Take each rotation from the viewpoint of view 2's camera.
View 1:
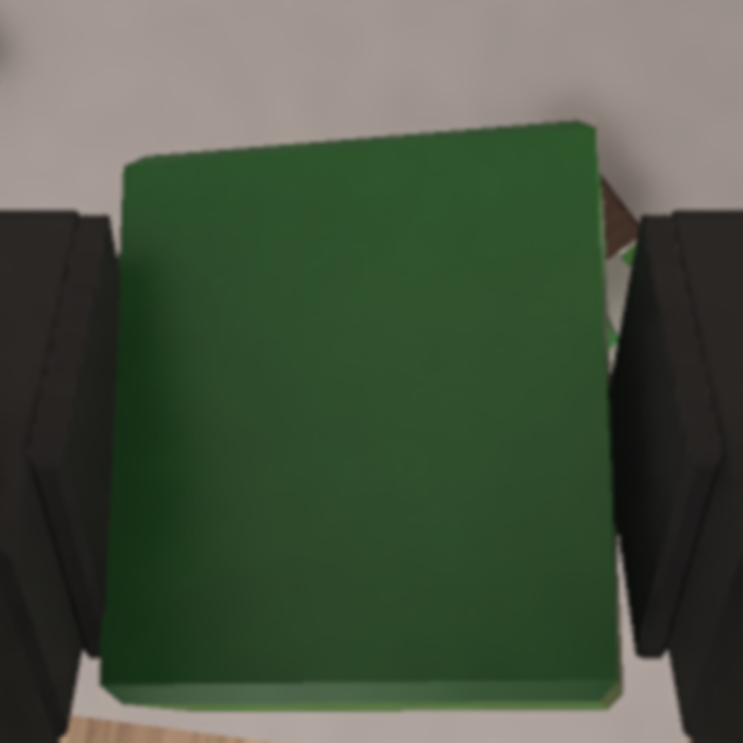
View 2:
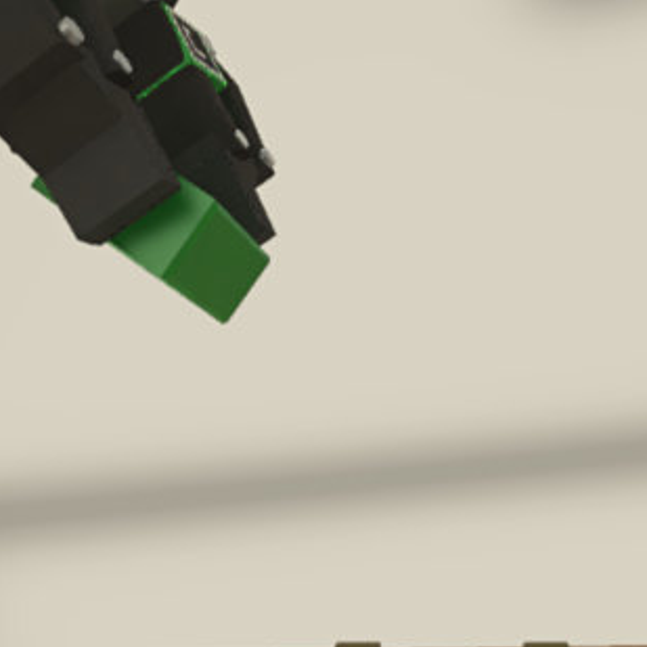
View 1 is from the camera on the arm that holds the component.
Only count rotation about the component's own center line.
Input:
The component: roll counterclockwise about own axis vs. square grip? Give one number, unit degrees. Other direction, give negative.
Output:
-11

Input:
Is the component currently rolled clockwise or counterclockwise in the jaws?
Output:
clockwise
